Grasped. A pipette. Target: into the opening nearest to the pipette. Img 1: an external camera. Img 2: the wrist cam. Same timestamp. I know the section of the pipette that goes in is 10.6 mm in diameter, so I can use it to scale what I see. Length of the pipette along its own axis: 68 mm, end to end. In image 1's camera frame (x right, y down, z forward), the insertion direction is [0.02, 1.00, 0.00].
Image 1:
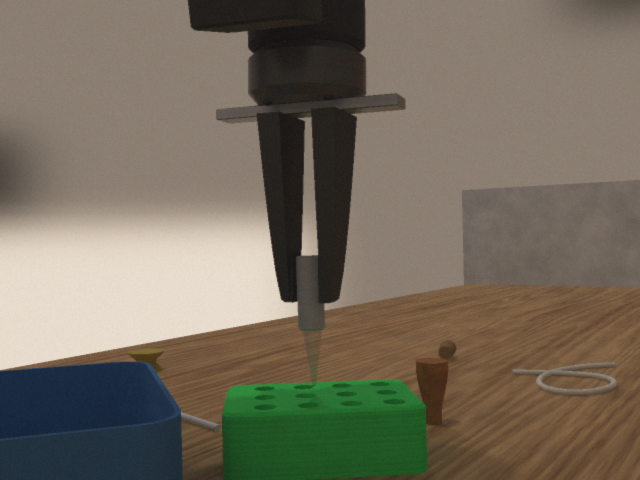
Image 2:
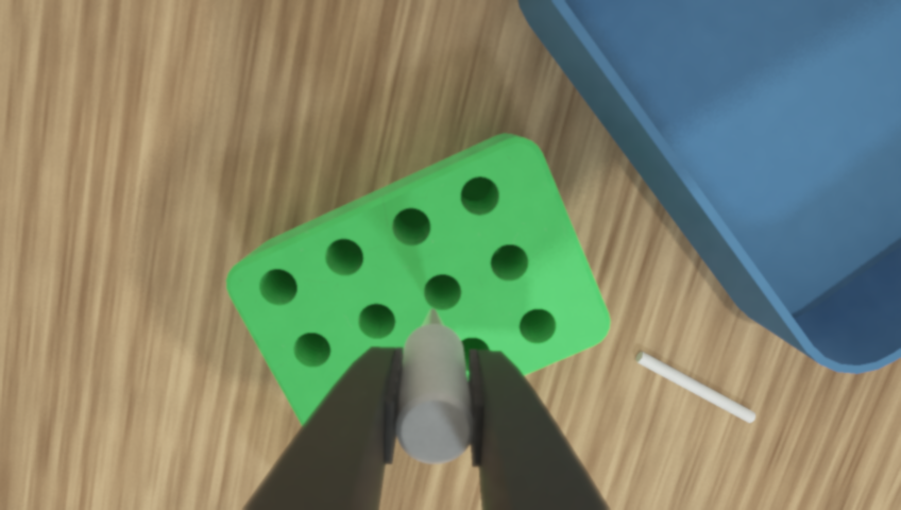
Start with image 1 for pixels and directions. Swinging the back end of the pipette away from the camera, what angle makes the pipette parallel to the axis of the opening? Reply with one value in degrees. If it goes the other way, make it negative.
0
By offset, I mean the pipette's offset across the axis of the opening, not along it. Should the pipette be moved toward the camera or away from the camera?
toward the camera
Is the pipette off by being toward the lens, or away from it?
Away from the lens, 3.2 mm.
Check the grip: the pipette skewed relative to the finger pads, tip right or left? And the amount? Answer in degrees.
Right, 1°
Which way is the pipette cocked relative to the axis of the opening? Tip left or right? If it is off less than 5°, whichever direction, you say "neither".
neither
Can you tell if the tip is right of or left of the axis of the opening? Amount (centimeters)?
Right, 0.43 cm
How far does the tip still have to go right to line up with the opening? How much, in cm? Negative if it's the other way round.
-0.43
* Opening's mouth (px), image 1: (305, 395)
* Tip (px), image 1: (313, 385)
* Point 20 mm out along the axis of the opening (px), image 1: (305, 357)
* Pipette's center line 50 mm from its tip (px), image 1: (310, 290)
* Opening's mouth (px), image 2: (442, 292)
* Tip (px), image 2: (432, 312)
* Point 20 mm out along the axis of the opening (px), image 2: (443, 313)
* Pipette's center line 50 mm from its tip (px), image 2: (434, 387)
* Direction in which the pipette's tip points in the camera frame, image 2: [-0.03, -0.23, 0.97]
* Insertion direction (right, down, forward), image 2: [-0.02, -0.22, 0.97]
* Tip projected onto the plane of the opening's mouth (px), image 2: (432, 307)
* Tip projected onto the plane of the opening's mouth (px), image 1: (314, 394)
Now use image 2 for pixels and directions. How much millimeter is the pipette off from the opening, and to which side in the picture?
2.9 mm to the left
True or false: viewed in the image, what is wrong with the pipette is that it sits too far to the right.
False
